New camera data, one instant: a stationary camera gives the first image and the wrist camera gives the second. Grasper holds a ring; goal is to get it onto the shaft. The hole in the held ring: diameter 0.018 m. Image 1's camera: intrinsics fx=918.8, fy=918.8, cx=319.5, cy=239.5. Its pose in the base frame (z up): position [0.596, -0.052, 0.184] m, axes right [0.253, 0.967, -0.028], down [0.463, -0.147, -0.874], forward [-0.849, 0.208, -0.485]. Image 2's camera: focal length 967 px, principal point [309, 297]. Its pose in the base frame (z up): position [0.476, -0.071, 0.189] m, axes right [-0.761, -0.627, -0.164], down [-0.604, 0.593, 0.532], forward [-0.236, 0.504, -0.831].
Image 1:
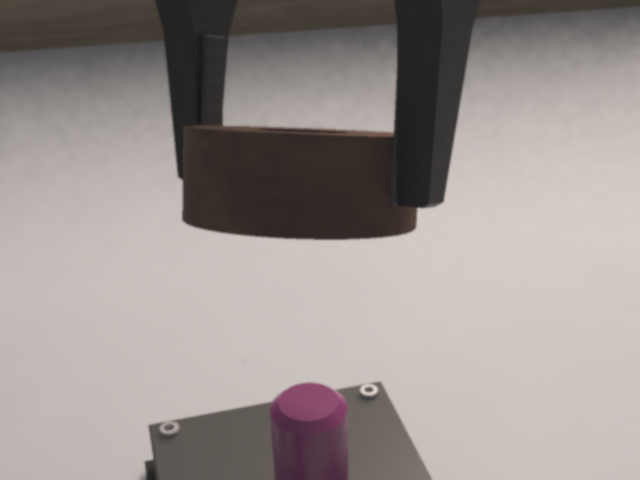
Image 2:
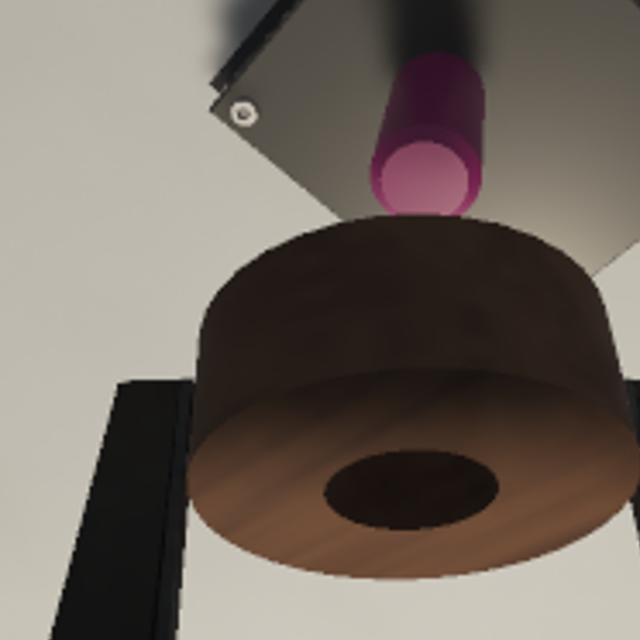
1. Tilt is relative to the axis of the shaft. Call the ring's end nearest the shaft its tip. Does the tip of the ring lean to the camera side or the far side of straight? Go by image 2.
It leans to the camera side, by 18.5°.
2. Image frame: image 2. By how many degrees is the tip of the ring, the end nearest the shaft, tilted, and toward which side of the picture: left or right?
10.3° to the left
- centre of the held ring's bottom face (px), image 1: [299, 222]
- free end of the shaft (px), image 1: [308, 401]
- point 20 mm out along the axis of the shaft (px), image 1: [305, 326]
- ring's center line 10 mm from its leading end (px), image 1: [301, 172]
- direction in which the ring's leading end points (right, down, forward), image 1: [-0.04, 0.99, 0.14]
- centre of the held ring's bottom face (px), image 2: [400, 349]
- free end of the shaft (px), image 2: [424, 182]
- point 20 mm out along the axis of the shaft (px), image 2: [414, 245]
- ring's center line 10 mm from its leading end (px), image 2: [406, 424]
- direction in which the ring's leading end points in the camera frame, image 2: [0.00, -0.78, 0.62]
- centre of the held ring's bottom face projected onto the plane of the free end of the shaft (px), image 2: [425, 182]
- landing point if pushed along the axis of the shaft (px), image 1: [307, 401]
